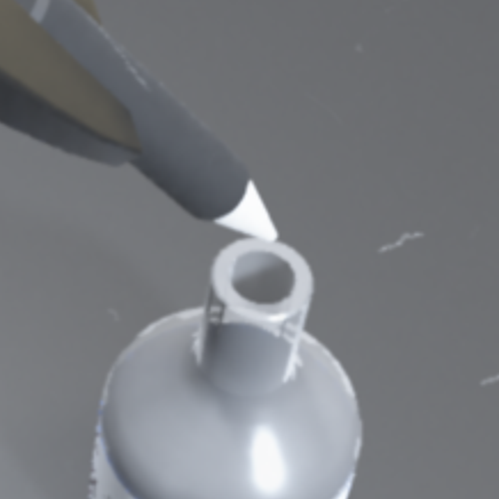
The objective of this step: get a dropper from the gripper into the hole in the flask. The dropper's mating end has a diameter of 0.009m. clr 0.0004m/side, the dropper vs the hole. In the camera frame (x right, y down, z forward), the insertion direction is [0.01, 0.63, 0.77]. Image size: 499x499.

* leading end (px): (270, 235)
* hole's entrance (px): (262, 277)
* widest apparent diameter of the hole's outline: 68 px
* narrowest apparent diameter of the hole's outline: 53 px
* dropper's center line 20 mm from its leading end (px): (215, 186)
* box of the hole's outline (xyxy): [228, 250, 295, 304]
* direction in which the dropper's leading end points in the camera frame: [0.52, 0.36, 0.77]
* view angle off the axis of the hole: 37°
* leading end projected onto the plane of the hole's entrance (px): (262, 270)
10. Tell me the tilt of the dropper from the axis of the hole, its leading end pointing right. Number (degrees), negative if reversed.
25
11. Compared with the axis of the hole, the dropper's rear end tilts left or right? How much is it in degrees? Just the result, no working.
25° left
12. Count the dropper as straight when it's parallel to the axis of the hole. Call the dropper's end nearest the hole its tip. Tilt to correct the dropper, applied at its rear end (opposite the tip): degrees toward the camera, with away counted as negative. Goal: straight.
-23°
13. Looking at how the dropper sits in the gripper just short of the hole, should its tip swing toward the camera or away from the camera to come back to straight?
Its tip should swing 23° toward the camera.
